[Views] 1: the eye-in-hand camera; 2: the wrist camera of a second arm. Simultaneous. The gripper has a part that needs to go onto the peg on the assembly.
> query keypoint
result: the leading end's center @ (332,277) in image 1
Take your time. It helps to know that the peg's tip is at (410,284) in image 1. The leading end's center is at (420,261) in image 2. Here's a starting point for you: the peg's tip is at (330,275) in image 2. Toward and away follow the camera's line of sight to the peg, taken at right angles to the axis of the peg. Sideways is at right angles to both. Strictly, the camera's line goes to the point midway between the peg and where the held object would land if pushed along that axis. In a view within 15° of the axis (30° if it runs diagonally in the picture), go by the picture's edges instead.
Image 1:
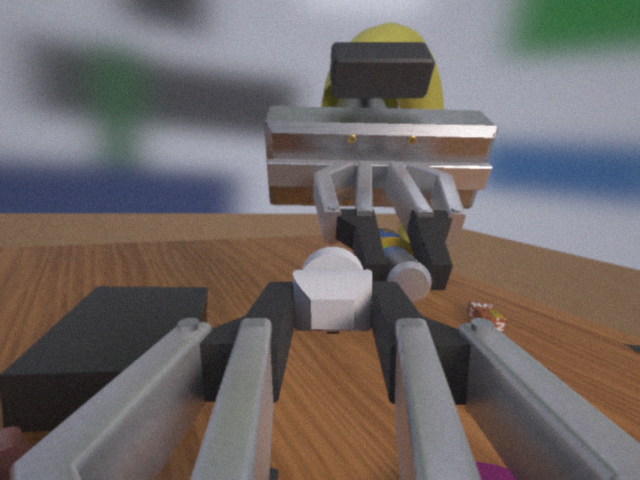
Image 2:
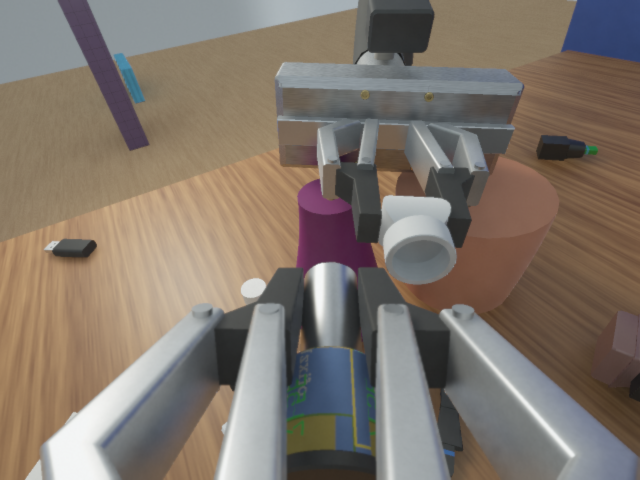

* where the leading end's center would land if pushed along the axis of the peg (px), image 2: (422,268)
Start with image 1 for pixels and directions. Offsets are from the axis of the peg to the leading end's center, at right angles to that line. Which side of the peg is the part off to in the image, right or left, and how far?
Left, 24.6 mm
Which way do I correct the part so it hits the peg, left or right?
right
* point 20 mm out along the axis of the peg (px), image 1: (426,303)
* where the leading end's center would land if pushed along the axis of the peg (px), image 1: (331,274)
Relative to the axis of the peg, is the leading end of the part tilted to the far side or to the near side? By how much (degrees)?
1° to the near side
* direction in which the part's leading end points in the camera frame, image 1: [0.04, -0.21, 0.98]
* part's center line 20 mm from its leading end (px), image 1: (332,298)
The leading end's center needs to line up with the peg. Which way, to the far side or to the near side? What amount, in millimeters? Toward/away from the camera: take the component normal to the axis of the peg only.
18.0 mm to the far side
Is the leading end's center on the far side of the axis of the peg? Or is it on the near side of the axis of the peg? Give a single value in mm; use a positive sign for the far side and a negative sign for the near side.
-18.0
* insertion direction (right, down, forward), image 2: [-0.03, 0.67, -0.74]
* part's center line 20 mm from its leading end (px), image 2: (412,224)
